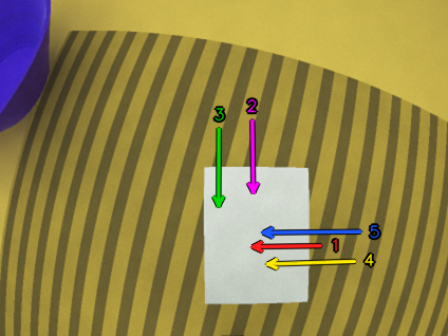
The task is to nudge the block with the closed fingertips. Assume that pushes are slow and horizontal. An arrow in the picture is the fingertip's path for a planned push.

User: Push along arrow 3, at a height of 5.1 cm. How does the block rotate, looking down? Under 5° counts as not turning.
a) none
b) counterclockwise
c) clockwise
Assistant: b
